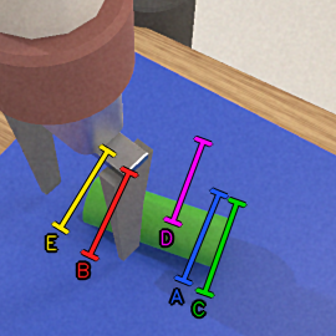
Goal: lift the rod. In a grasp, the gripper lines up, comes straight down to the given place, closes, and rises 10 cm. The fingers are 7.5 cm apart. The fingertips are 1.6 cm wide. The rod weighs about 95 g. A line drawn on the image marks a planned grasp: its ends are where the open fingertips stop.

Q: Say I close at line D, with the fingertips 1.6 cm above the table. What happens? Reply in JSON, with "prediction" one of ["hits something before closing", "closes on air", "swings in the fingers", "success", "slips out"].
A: {"prediction": "hits something before closing"}
